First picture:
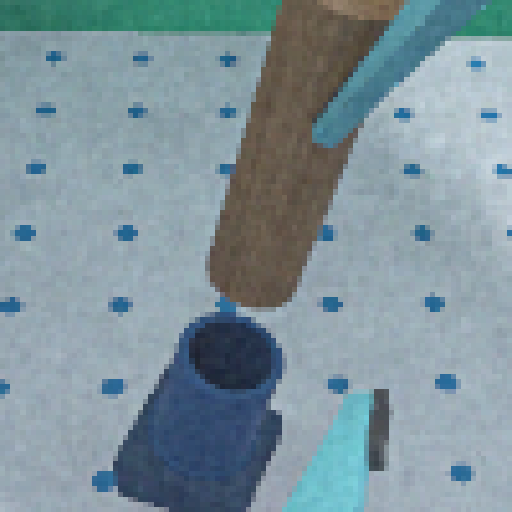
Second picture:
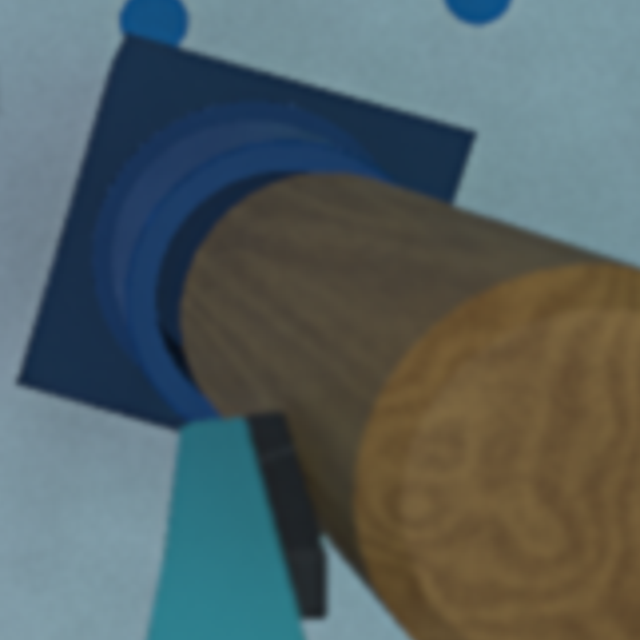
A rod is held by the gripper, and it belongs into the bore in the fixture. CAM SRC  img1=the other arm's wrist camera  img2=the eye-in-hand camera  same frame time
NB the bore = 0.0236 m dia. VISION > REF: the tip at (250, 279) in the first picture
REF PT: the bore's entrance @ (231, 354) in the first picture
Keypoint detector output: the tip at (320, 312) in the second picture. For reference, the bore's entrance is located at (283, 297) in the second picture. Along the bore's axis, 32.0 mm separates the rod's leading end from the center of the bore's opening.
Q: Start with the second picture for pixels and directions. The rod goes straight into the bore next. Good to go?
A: No. Swing the rod's rear end 3° left, pivoting on its tip. Shift the rod 2.3 mm down in the image. Then slide it straight in.
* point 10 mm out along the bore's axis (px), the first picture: (240, 333)
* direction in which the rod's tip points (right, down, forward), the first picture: [-0.30, 0.57, 0.76]
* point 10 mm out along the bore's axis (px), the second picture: (293, 309)
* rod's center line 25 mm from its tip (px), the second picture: (375, 349)
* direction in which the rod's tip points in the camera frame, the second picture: [0.07, -0.18, 0.98]
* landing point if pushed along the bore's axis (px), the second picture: (282, 272)
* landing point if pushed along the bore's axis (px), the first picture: (223, 353)
